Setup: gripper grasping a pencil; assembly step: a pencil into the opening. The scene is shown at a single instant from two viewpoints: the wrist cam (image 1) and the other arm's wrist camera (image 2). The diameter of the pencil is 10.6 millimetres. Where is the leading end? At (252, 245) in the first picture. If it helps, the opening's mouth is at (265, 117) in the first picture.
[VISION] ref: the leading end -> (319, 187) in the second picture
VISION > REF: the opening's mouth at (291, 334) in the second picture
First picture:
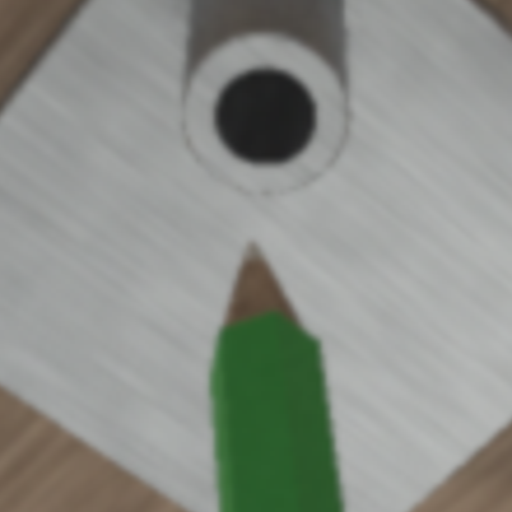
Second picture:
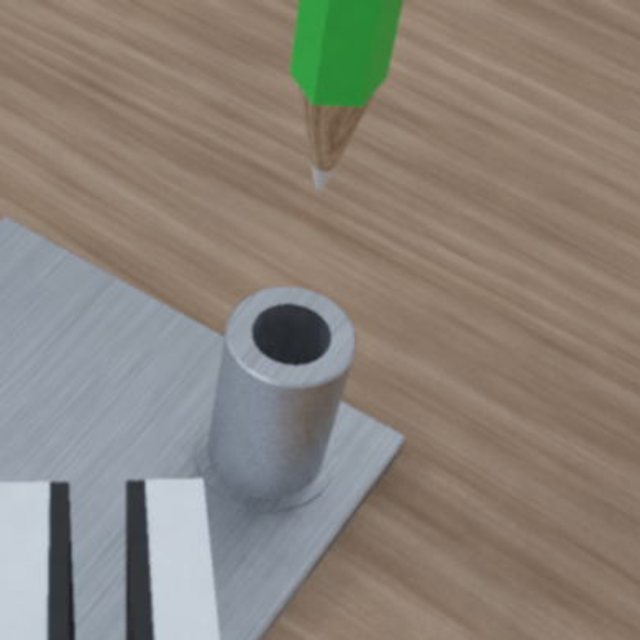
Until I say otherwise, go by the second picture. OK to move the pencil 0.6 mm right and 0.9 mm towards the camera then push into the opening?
Not yet. Tilt the pencil's rear end 2 degrees right and 5 degrees away from the camera, pivoting on its leading end. Then make that move, and push it straight in.
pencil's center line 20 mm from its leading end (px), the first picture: (265, 371)
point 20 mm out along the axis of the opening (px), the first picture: (263, 209)
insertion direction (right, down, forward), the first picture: [0.00, -0.70, 0.72]
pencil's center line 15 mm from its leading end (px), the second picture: (334, 96)
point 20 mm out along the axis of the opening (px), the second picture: (315, 231)
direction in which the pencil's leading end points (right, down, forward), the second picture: [0.05, 0.48, 0.88]
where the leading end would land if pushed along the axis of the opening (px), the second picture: (288, 328)
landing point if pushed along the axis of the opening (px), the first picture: (255, 120)
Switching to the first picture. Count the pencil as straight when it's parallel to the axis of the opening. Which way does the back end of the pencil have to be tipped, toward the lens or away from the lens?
Toward the lens
